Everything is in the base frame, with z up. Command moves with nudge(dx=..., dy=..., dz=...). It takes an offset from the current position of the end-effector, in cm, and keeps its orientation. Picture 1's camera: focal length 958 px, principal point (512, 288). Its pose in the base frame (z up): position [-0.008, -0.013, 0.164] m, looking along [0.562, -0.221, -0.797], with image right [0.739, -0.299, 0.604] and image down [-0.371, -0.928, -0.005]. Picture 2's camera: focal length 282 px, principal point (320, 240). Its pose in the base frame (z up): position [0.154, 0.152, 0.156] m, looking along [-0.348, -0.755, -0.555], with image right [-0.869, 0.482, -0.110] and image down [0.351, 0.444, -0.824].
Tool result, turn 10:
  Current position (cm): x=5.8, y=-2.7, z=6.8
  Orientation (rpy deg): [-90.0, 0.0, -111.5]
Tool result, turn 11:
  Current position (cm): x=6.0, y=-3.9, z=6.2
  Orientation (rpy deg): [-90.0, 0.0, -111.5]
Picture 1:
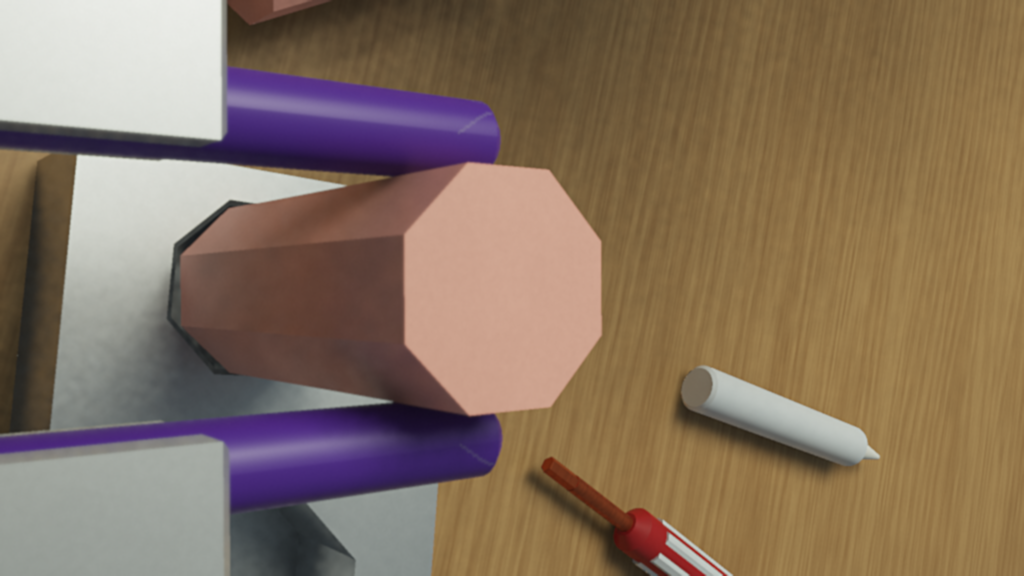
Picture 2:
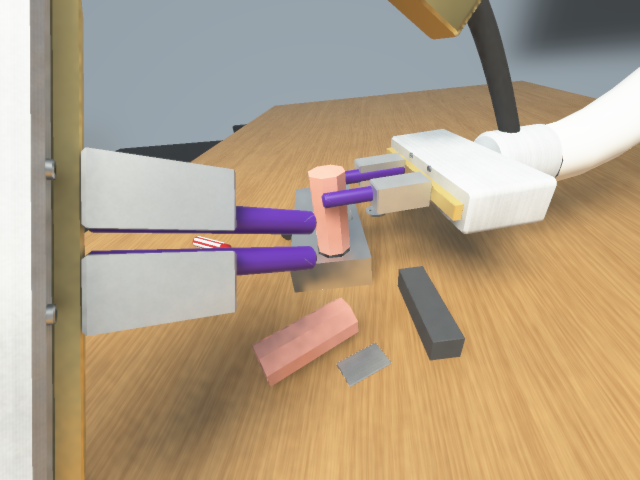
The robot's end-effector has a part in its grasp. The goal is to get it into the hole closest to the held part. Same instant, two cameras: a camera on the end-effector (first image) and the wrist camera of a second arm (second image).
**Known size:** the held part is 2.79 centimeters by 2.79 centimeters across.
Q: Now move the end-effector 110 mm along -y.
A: nudge(dx=0.0, dy=-11.0, dz=0.0)

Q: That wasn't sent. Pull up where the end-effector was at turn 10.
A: x=5.8, y=-2.7, z=6.8

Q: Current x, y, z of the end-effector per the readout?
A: x=6.0, y=-3.9, z=6.2
